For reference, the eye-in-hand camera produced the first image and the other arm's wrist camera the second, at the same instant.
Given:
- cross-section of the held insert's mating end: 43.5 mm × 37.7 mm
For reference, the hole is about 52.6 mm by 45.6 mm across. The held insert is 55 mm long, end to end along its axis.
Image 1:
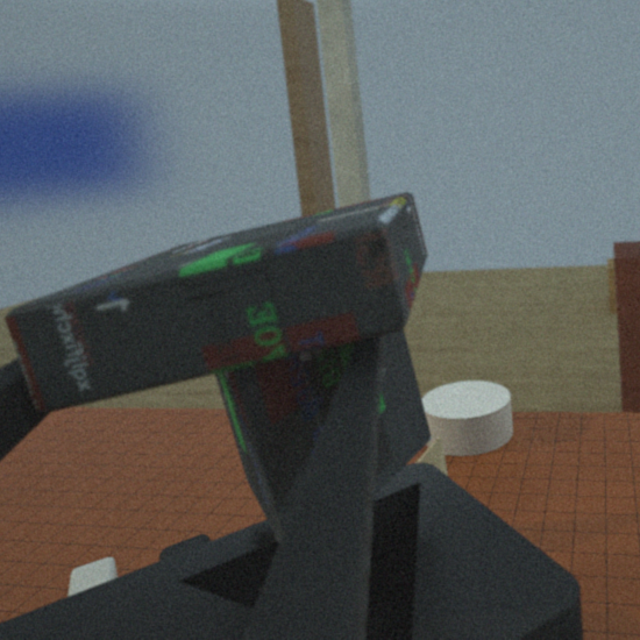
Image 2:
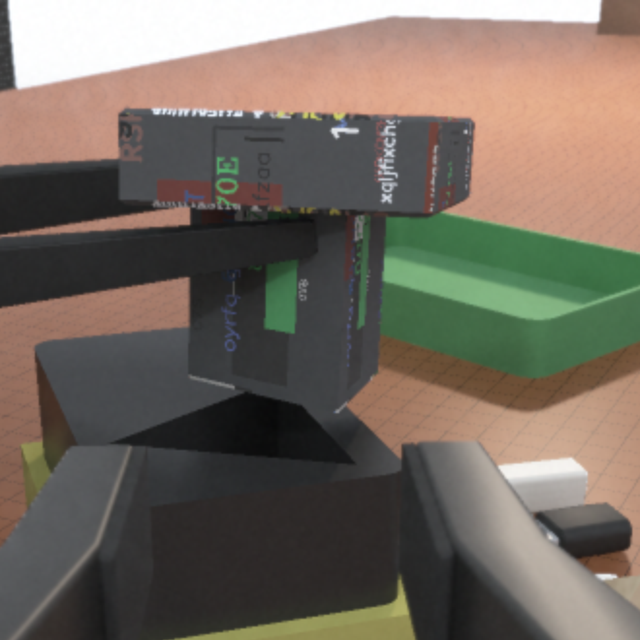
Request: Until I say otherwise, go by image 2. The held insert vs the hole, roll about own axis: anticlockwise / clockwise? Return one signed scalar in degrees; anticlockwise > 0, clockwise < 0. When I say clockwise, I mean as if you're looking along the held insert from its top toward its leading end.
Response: -32
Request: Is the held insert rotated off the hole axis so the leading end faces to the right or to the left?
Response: left
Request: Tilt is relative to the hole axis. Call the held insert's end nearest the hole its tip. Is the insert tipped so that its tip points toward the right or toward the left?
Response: Its tip points toward the left.
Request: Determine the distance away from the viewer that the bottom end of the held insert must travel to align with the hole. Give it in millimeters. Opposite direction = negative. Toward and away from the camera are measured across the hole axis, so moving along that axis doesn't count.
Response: -1
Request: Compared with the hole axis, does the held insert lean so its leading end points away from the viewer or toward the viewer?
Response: toward
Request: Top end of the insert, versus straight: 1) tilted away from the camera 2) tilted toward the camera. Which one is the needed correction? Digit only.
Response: 2
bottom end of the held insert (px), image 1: (327, 490)
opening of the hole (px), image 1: (338, 563)
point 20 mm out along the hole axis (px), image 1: (326, 466)
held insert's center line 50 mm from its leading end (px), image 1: (262, 261)
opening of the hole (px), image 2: (247, 426)
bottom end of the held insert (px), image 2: (301, 387)
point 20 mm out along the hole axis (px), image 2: (246, 337)
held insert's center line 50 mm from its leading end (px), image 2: (310, 140)
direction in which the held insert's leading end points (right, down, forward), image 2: [-0.03, 0.95, 0.30]
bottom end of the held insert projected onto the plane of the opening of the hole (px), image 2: (300, 425)
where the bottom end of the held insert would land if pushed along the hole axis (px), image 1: (332, 529)
